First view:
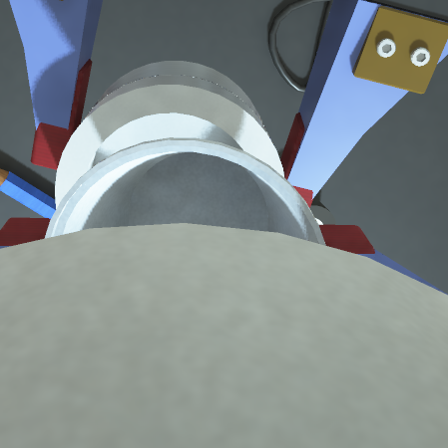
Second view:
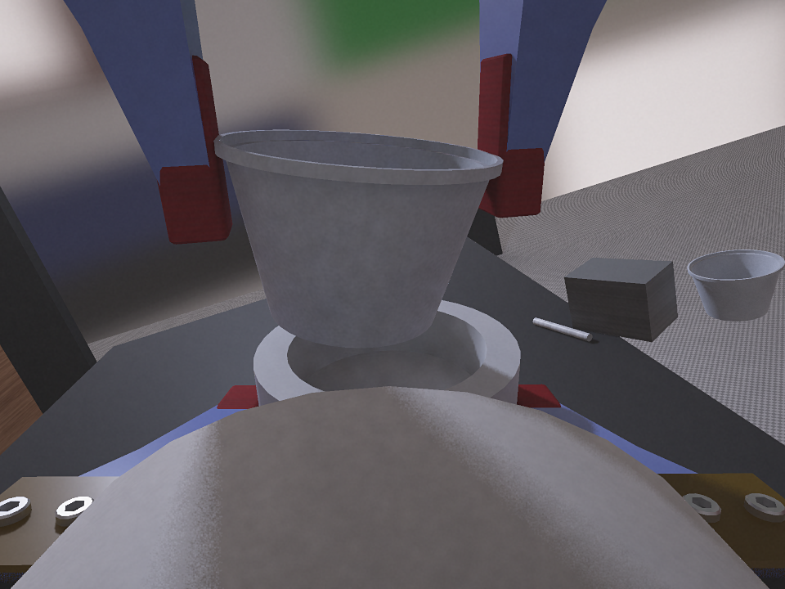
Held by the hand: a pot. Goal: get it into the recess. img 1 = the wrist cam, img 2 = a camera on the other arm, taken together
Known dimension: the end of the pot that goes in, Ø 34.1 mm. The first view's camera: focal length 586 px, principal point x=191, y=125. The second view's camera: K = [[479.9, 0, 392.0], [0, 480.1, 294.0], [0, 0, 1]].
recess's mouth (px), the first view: x=170, y=198
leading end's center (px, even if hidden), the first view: x=197, y=218
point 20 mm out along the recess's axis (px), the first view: x=167, y=232
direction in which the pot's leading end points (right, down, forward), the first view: [0.09, -0.19, 0.98]
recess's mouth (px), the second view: x=386, y=343
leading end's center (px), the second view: x=353, y=307
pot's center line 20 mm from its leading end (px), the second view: x=358, y=214
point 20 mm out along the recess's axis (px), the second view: x=383, y=255
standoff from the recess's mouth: 9 mm
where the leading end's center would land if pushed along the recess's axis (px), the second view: x=355, y=345
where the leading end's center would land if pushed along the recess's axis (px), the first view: x=197, y=203
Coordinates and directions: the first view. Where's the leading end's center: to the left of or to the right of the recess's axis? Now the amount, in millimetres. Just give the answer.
7 mm right
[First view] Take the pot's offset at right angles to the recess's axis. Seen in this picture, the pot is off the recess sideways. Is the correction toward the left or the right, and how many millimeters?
Toward the left, 7 mm
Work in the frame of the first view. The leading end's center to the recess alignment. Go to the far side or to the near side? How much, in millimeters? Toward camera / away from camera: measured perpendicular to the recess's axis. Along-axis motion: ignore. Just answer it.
1 mm to the near side
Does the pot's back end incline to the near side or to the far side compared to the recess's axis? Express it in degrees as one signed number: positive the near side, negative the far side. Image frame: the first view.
+3
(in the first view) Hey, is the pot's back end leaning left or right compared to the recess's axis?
left
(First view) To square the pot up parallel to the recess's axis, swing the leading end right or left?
left
